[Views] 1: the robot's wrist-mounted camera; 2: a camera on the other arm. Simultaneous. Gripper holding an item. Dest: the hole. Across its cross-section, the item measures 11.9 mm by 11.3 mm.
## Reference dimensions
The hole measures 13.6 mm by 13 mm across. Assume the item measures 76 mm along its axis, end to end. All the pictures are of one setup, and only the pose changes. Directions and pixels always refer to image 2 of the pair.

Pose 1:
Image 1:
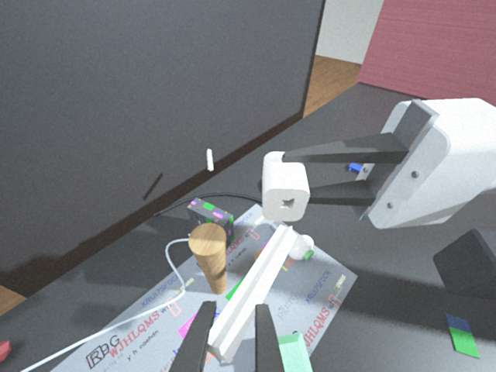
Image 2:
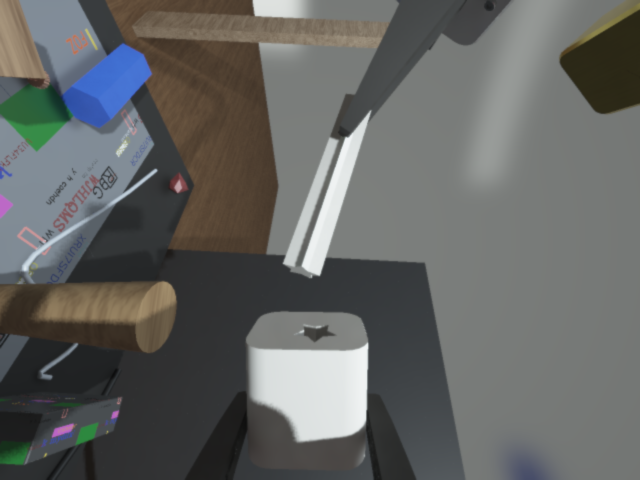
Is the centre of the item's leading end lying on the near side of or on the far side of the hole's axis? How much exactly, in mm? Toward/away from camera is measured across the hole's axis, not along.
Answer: Far side, 3 mm

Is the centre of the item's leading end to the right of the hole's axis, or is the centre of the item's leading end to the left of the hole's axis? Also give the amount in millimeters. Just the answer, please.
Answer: Left, 5 mm

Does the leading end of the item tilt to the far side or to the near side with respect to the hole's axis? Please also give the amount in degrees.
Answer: Near side, 27 deg

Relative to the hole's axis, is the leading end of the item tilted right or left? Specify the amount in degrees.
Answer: Left, 18 deg
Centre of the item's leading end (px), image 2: (301, 271)
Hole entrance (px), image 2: (315, 332)

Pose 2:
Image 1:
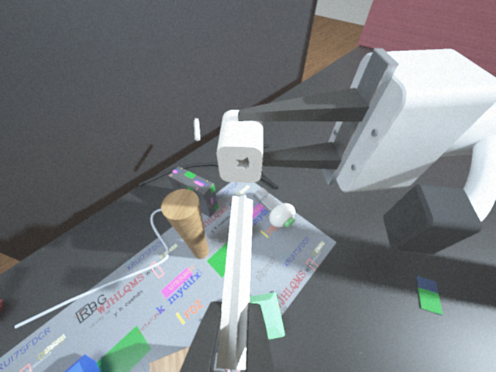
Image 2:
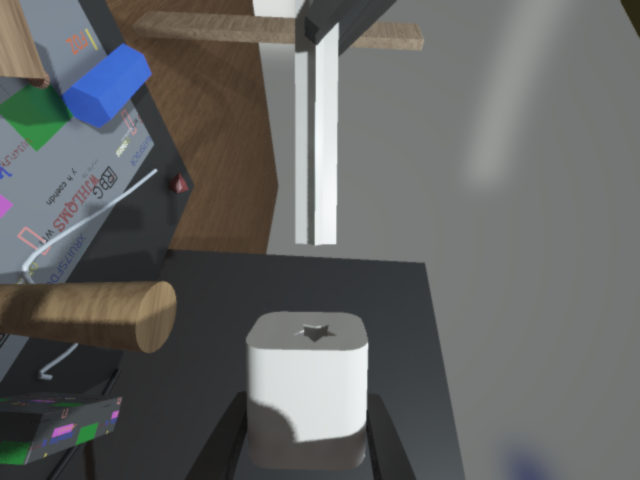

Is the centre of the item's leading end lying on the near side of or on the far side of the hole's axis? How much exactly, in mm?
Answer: 0 mm

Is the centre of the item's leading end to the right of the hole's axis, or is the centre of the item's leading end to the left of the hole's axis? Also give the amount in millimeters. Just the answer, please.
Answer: 0 mm

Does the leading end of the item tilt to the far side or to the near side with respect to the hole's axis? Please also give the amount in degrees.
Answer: 0 deg

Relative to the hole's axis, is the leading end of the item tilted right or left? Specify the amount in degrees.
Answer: 0 deg
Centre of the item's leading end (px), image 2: (315, 242)
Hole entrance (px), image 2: (315, 332)

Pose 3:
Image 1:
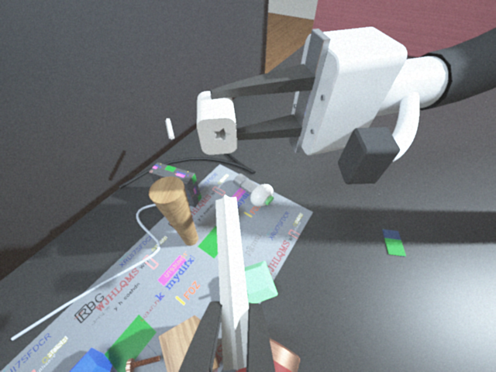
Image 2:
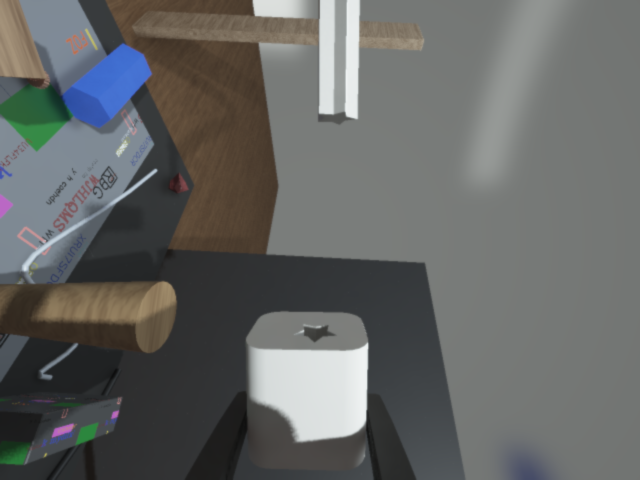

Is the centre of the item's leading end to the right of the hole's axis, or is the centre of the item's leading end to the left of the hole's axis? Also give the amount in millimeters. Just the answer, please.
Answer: Right, 6 mm

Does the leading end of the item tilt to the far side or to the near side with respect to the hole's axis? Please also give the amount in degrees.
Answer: 0 deg

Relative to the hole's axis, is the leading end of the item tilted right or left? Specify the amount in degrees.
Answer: 0 deg
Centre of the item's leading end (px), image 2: (335, 118)
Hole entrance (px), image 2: (315, 332)
